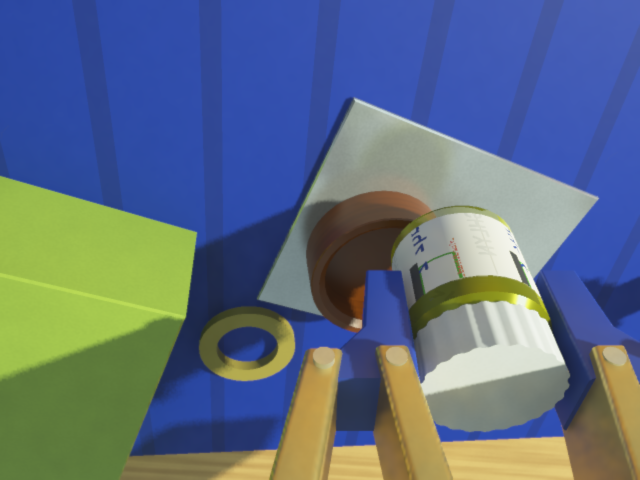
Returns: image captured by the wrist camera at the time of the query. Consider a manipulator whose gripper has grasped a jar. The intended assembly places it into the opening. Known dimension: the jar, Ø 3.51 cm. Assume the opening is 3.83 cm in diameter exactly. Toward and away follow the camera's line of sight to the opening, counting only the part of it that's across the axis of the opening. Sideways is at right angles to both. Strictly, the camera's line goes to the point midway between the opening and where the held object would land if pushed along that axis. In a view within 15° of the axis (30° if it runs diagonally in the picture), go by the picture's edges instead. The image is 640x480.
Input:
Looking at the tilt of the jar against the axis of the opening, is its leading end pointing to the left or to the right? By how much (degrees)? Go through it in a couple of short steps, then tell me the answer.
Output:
Leading end at [450, 249]
30 mm back along its center line: [473, 328]
If it were straight, that would be at [488, 321]
The difference has a component of 16.9 px to the left
At about 4.13 px/mm, that's 16.9 / 4.13 = 4.1 mm
Its tail end leans asin(4.1 / 30) = 8° that way, so its leading end points to the right
Answer: 8° right

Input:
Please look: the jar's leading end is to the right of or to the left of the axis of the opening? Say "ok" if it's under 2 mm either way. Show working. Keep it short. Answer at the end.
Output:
Leading end at [450, 249], opening at [385, 281]
Gap along the axis ≈ 7.5 mm
Pushed straight in, it lands at [442, 235]
Its miss has a component of 71.0 px to the right
Scale that way ≈ 3.25 px/mm
Offset = 71.0 / 3.25 = 21.8 mm
Answer: Right

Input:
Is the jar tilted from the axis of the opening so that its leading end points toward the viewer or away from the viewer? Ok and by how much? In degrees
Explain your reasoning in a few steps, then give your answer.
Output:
If it were straight, the jar would be seen about 41° from end-on
It's seen about 43° from end-on
Its tail end leans 43 - 41 = 2° away from the viewer, so its leading end points toward the viewer
Answer: 2° toward

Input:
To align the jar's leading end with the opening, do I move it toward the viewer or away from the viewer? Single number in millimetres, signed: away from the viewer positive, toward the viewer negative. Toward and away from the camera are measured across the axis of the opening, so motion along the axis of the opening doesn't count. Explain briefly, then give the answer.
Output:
Leading end at [450, 249], opening at [385, 281]
Gap along the axis ≈ 7.5 mm
Pushed straight in, it lands at [442, 235]
Its miss has a component of 20.7 px toward the viewer
Scale that way ≈ 2.45 px/mm
Offset = 20.7 / 2.45 = 8.4 mm
Answer: 8.4
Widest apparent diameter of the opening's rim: 120 px
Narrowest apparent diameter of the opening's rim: 90 px
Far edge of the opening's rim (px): [403, 319]
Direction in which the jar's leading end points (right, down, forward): [0.00, -0.64, 0.77]
